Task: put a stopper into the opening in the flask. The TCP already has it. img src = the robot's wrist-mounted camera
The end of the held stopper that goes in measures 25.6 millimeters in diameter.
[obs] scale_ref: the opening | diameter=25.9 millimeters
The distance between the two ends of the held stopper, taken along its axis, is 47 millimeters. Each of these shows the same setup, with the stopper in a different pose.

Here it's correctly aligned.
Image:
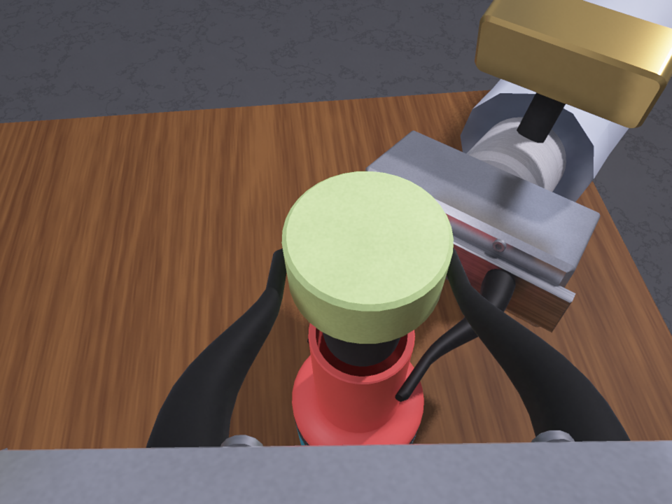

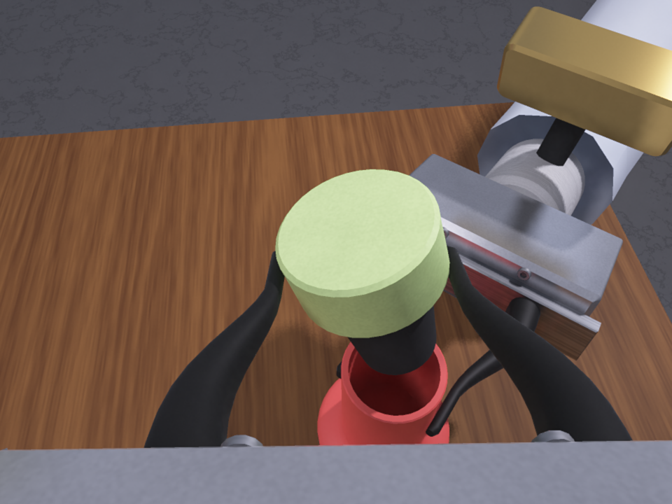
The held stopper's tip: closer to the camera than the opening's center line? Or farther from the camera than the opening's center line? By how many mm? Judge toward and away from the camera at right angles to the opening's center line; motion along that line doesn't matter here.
Farther, 5 mm
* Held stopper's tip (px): (397,339)
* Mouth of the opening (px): (394,369)

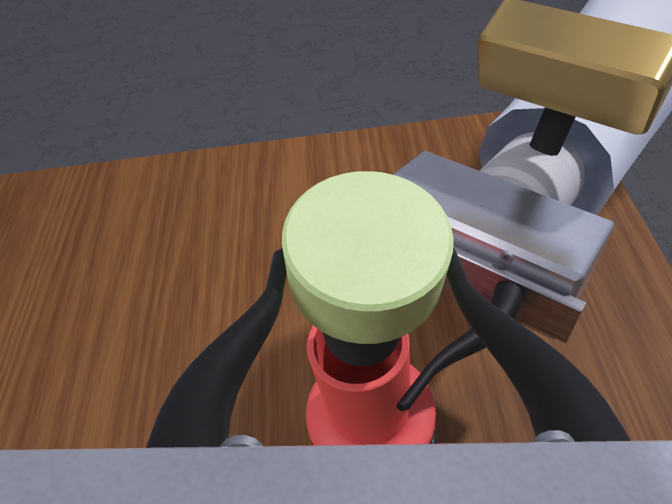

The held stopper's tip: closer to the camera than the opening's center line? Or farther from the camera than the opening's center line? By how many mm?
Closer, 1 mm
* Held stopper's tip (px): (361,330)
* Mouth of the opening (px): (357,342)

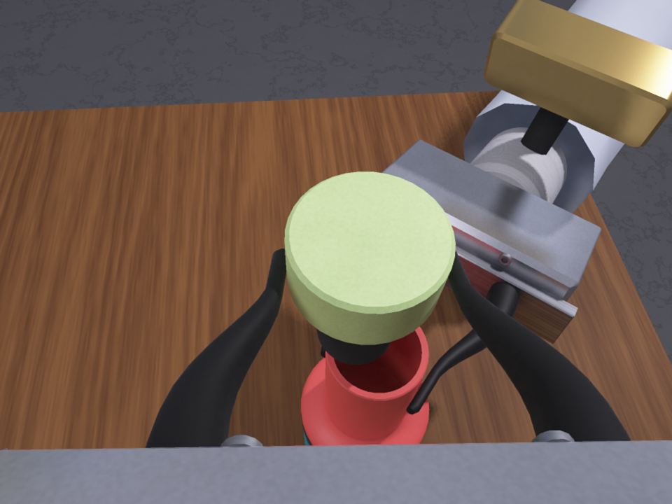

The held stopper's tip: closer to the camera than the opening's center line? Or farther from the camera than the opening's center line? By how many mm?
Farther, 2 mm
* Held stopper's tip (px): (355,328)
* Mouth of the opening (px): (377,349)

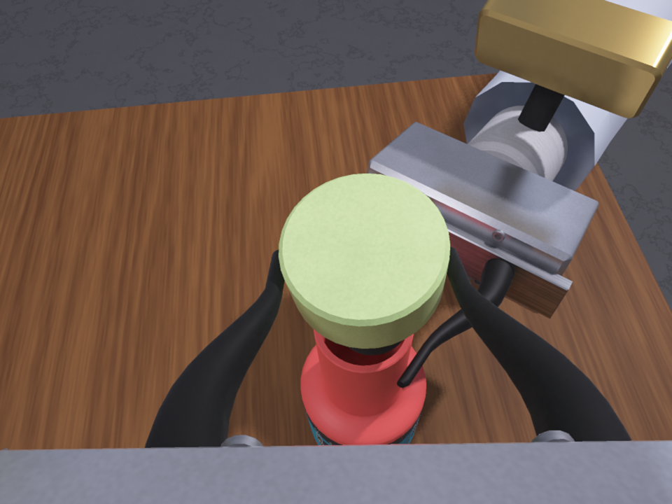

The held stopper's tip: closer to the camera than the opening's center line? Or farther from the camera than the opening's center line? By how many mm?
Closer, 2 mm
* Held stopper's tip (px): (372,318)
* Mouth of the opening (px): (363,323)

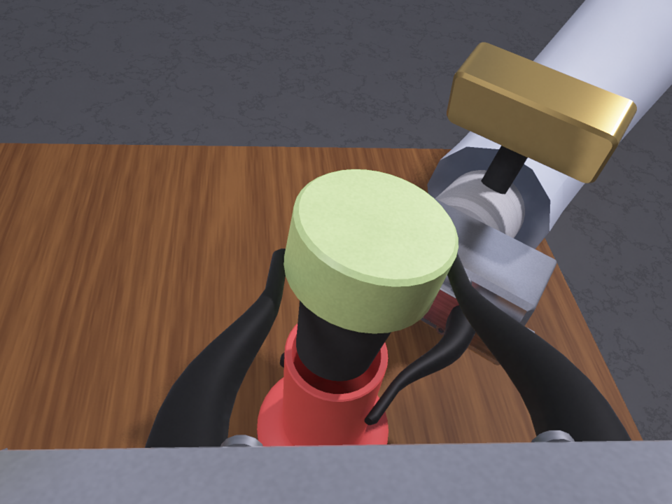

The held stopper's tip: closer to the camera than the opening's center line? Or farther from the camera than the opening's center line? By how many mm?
Closer, 4 mm
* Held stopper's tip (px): (335,346)
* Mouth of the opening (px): (336,352)

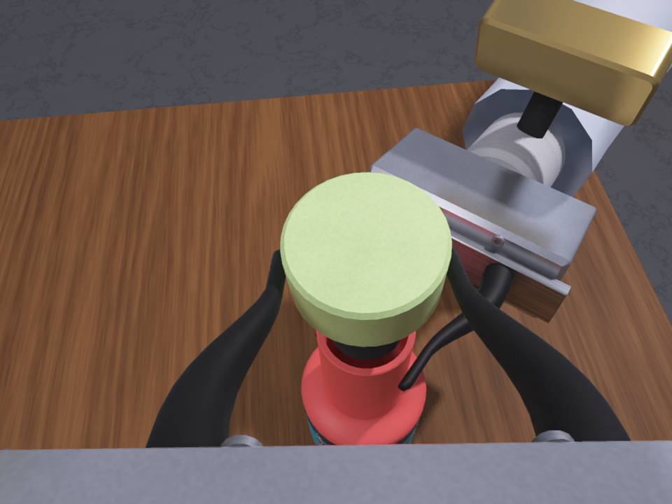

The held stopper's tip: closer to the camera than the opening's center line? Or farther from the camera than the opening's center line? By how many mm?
Closer, 3 mm
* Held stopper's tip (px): (366,323)
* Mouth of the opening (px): (365,327)
